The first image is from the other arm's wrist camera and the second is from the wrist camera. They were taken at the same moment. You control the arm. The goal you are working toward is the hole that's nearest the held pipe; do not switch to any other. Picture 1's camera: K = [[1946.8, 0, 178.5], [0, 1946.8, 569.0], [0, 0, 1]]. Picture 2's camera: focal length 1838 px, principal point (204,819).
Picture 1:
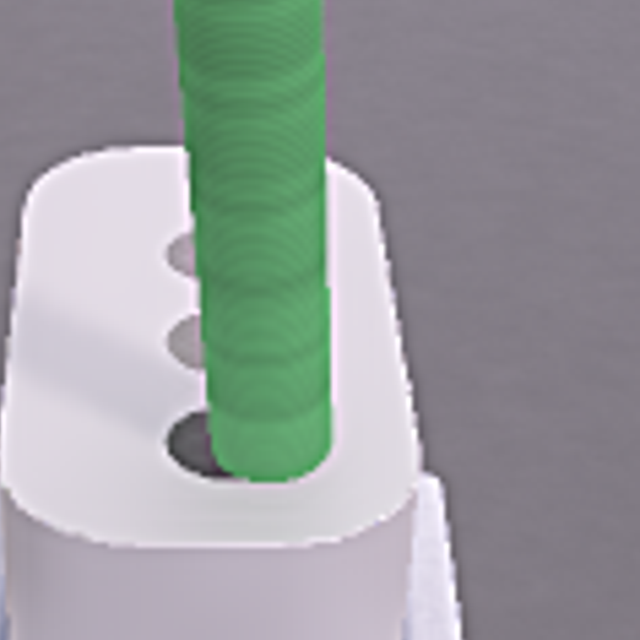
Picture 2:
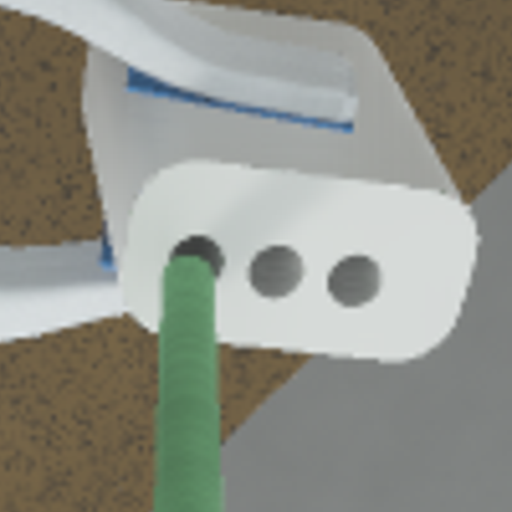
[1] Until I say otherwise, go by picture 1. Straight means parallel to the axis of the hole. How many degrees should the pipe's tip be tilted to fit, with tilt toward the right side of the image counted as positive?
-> -4°
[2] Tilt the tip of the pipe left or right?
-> Left
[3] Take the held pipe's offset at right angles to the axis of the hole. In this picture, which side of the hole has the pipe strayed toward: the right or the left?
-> It has strayed toward the right.
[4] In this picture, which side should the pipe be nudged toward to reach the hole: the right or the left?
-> It should be nudged toward the left.
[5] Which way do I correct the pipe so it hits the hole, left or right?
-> left
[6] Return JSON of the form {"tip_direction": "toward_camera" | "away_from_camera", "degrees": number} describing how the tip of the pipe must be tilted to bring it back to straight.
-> {"tip_direction": "toward_camera", "degrees": 8}
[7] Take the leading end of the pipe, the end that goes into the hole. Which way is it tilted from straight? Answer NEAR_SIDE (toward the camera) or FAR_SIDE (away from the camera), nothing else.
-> FAR_SIDE
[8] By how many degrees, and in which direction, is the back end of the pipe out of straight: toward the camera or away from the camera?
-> 8°, toward the camera
